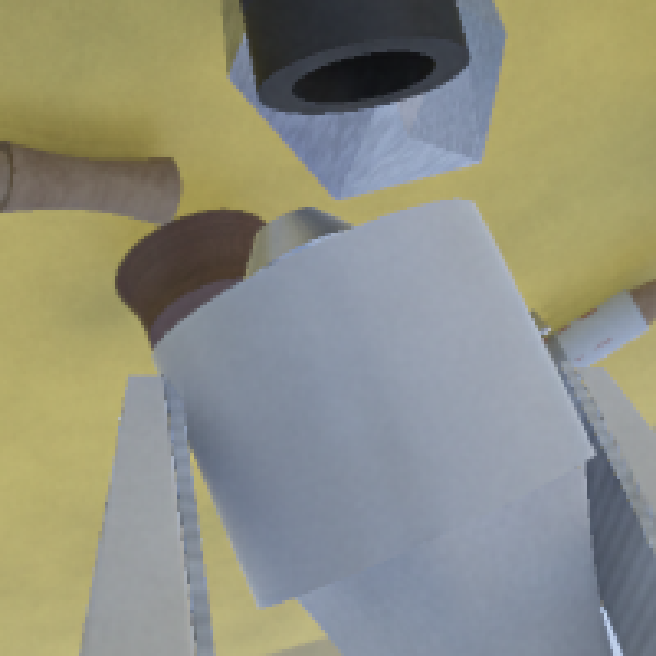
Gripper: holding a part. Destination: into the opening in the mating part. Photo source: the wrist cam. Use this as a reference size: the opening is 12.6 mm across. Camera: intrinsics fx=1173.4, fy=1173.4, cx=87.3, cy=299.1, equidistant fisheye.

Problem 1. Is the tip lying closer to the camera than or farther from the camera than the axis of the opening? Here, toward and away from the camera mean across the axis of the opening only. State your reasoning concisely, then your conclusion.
Tip at (285, 223), opening at (364, 78)
Gap along the axis ≈ 11.7 mm
Pushed straight in, it lands at (261, 86)
Its miss has a component of 10.6 px closer to the camera
Scale that way ≈ 3.65 px/mm
Offset = 10.6 / 3.65 = 2.9 mm
Final answer: closer
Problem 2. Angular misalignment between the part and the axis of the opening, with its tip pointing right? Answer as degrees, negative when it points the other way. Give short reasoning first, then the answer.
Tip at (285, 223)
30 mm back along its center line: (442, 566)
If it were straight, that would be at (341, 593)
The difference has a component of 103.3 px right
At about 12.75 px/mm, that's 103.3 / 12.75 = 8.1 mm
Its rear end leans asin(8.1 / 30) = 16° that way, so its tip points left
Final answer: -16
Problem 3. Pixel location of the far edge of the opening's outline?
(365, 99)
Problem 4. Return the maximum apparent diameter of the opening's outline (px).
146 px
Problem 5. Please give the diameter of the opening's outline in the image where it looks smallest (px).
44 px
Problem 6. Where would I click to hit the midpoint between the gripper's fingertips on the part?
(367, 407)
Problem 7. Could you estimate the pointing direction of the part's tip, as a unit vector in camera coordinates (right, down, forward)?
[-0.38, -0.89, 0.26]
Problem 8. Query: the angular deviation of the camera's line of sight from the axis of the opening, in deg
72°
